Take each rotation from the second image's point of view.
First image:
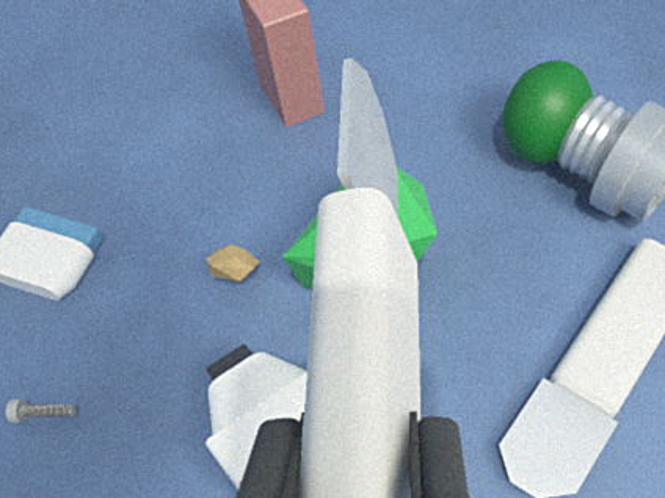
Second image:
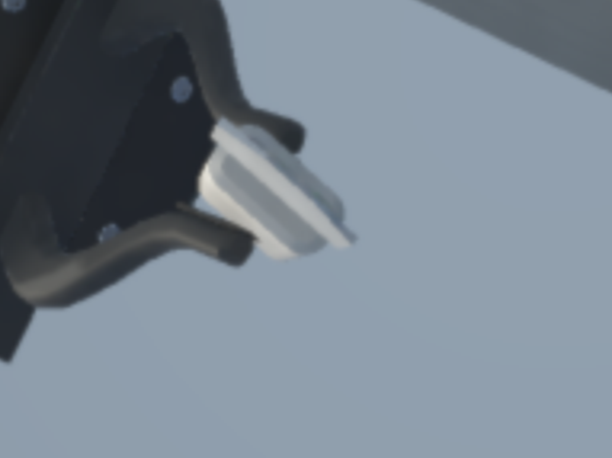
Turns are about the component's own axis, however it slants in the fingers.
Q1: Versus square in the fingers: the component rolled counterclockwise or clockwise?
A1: clockwise

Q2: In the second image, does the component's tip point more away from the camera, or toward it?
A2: toward

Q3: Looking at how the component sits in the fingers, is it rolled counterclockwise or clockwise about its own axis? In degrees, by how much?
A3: 16 deg clockwise

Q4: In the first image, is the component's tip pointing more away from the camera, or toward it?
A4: away
